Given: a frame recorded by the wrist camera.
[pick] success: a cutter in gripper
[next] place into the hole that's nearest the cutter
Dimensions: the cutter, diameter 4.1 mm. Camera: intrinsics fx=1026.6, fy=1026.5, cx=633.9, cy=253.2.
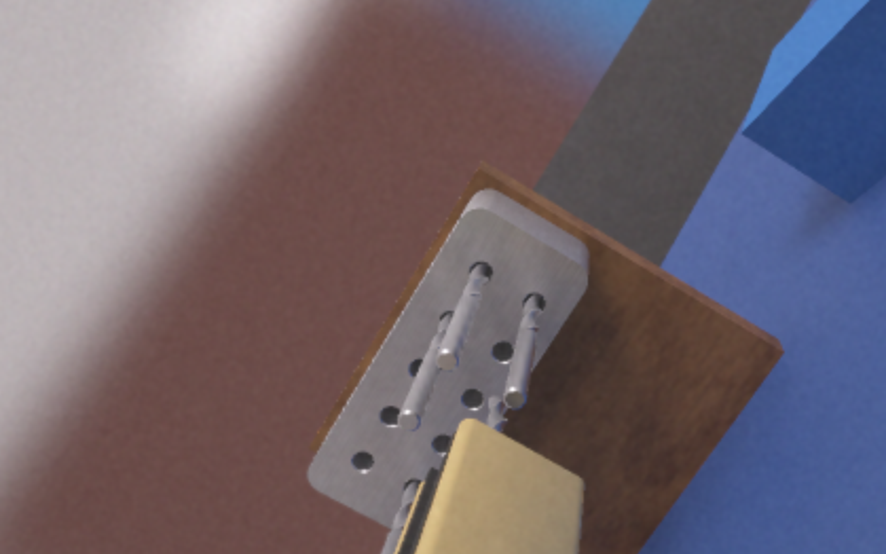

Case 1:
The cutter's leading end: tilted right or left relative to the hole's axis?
left

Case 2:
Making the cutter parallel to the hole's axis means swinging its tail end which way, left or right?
left

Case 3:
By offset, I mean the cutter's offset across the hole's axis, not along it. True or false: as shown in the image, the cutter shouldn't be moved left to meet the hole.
False

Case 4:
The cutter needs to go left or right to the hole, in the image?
Left

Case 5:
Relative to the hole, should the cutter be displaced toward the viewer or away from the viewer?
Toward the viewer

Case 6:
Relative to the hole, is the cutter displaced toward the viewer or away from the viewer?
Away from the viewer
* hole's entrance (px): [503, 352]
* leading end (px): [498, 401]
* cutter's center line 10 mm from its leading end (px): [498, 420]
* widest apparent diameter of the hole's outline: 22 px
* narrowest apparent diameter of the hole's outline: 20 px
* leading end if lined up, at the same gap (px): [492, 392]
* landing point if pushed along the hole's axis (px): [508, 360]
